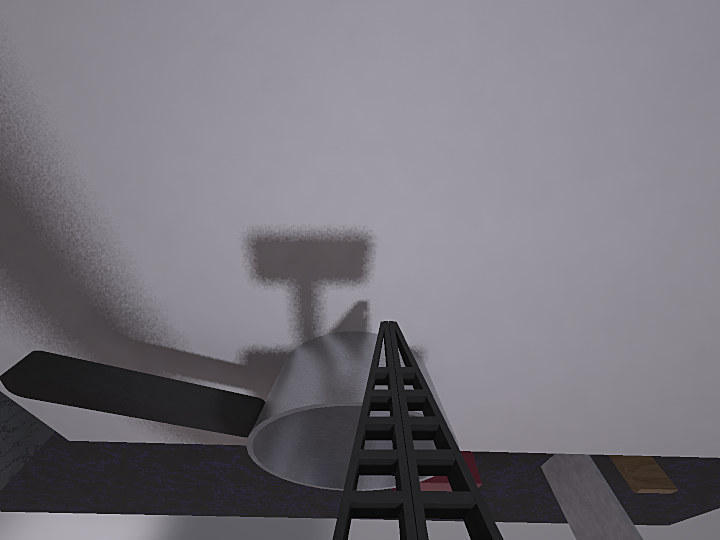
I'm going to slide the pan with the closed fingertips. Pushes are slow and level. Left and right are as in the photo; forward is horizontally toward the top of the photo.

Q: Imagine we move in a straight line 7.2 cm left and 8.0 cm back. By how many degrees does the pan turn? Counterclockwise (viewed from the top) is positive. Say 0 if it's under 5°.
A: 10

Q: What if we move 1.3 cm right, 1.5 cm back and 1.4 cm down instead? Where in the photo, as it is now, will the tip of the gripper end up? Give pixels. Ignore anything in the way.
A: (412, 325)

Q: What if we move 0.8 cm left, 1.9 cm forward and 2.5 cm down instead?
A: (366, 252)

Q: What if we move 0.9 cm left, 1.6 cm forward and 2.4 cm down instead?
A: (364, 256)
